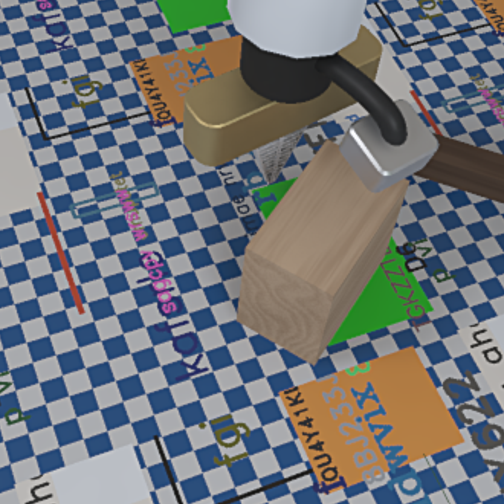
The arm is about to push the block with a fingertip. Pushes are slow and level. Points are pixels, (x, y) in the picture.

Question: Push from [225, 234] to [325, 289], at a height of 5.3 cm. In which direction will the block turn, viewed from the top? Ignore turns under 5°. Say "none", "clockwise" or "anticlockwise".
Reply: anticlockwise
